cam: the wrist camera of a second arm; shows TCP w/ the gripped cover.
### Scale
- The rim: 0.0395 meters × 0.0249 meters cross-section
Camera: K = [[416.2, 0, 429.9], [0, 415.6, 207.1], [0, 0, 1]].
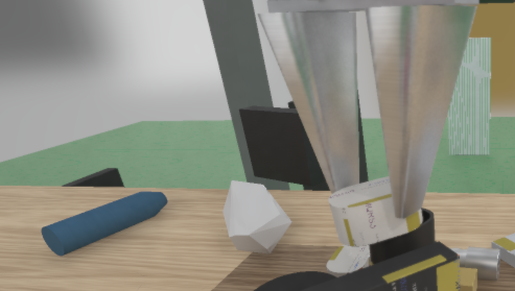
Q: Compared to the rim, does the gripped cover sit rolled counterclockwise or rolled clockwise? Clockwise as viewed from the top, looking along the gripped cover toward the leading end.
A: clockwise
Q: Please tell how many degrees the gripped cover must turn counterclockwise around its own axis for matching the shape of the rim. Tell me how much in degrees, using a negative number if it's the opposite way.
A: 31
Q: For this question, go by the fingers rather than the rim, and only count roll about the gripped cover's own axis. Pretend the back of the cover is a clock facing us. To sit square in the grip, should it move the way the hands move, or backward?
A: It should move backward, 31°.
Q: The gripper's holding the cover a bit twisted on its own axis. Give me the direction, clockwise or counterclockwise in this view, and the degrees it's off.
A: Clockwise, 31°
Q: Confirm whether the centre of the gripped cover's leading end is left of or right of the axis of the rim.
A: left
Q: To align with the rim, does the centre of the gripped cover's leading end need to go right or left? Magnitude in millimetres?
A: right, 10.8 mm
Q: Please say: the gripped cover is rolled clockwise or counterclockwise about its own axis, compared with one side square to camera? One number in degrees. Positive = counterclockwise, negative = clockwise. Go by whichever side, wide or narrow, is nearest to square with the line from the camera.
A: 10
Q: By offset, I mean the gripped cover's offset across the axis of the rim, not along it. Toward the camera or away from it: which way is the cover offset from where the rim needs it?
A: Toward
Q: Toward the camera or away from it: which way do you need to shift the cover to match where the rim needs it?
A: Away
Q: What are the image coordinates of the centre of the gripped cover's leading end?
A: (380, 227)
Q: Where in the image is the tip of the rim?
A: (401, 221)
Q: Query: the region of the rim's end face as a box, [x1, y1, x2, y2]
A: [367, 206, 433, 239]
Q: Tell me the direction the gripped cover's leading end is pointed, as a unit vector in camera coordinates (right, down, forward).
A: [0.14, 0.90, 0.42]
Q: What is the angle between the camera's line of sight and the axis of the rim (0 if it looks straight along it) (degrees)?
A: 64°
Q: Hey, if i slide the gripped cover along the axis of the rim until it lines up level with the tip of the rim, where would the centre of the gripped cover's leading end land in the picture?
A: (381, 231)
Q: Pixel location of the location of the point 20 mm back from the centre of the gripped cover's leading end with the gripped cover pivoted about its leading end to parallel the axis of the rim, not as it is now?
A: (377, 190)
